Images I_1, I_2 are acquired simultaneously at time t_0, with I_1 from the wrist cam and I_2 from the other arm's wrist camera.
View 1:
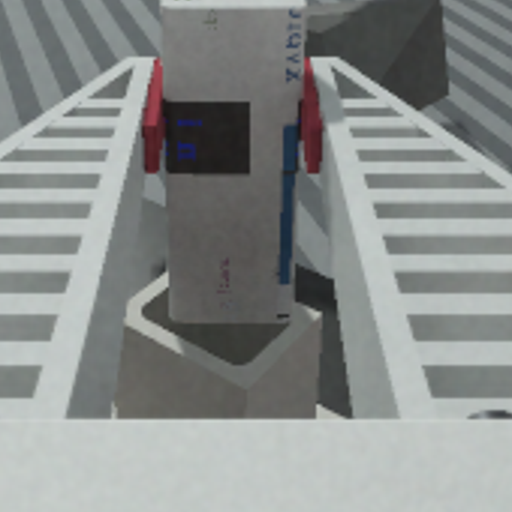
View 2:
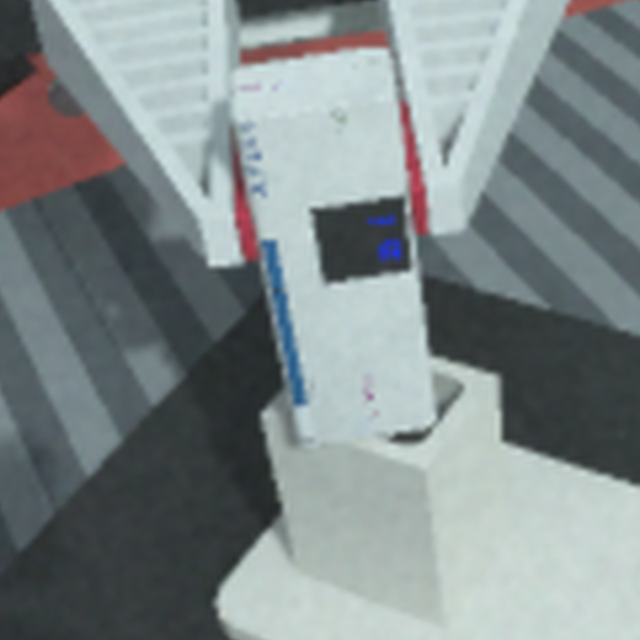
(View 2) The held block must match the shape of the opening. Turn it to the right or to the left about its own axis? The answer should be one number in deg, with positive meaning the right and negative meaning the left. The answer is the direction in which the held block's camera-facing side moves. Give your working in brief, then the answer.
Across its tip, its midline runs from (295, 416) to (432, 395)
Matched to the opening, that would run from (306, 387) to (423, 425)
So it's rolled about 37° to the right
So: -37
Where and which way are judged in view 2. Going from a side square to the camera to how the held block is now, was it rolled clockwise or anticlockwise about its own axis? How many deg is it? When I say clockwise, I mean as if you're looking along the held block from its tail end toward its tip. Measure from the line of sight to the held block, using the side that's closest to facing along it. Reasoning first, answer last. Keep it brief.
Across its tip, its midline runs from (295, 416) to (432, 395)
Square to the camera, that would run from (295, 417) to (432, 394)
So it's rolled about 1° clockwise
So: 1 degree clockwise
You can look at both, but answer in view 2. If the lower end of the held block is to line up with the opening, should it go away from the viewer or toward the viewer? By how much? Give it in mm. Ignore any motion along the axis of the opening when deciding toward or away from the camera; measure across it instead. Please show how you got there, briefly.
View 2: tip at (363, 406), opening at (379, 394)
View 1: tip at (230, 296), opening at (216, 314)
Let g be the gap along the axis, d the offset away from view 2's camera, and s the offset to the right in view 2
s ≈ -2.5 mm
In view 2 it looks -1.3 mm out along the axis: 0.75 g + 0.66 d = -1.3
In view 1 it looks 3.0 mm out along the axis: 0.77 g - 0.64 d = 3.0
Solving: g = 1.2 mm, d = -3.3 mm
So: 3.3 mm away
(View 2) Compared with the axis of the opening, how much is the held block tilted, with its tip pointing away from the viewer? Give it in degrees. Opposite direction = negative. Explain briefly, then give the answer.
Tip at (363, 406)
50 mm back along its center line: (317, 116)
If it were straight, that would be at (317, 116)
The difference has a component of 0.0 px away from the viewer
At about 3.96 px/mm, that's 0.0 / 3.96 = 0.0 mm
Its tail end leans asin(0.0 / 50) = 0° that way
So: 0
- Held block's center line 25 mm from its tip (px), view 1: (231, 170)
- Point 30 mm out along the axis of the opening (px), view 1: (215, 160)
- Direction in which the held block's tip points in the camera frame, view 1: [-0.01, 0.91, 0.42]
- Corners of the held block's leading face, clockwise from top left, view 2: (292, 386), (426, 365), (438, 427), (297, 448)
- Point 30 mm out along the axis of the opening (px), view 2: (354, 232)
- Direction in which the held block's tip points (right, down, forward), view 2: [0.07, 0.66, 0.75]
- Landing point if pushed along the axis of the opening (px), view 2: (364, 412)
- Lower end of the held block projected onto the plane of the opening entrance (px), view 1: (230, 301)
